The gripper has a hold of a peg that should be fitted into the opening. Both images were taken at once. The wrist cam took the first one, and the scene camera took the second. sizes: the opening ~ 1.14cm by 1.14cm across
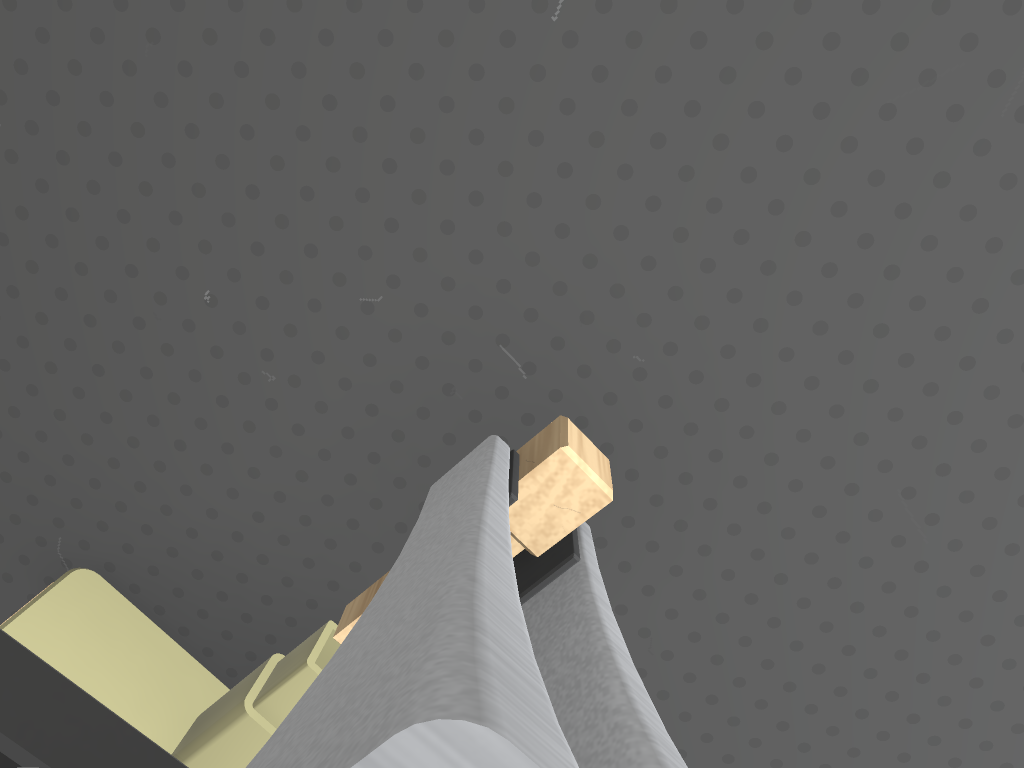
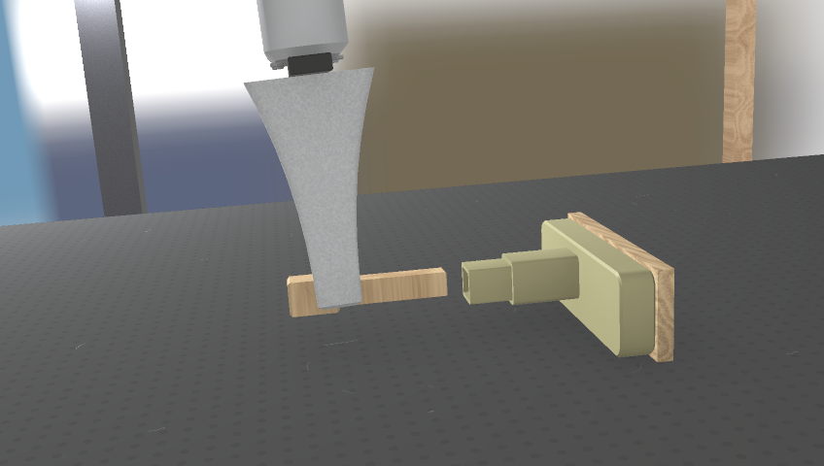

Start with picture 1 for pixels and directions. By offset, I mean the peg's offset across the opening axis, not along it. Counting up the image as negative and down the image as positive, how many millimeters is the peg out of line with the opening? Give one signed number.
-2.6 mm
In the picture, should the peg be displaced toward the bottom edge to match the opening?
Yes
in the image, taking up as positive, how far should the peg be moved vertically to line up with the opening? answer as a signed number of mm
-2.6 mm
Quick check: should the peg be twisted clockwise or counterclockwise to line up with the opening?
clockwise
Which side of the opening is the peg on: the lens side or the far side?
the lens side
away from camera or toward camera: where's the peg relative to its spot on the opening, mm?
toward camera, 3.8 mm
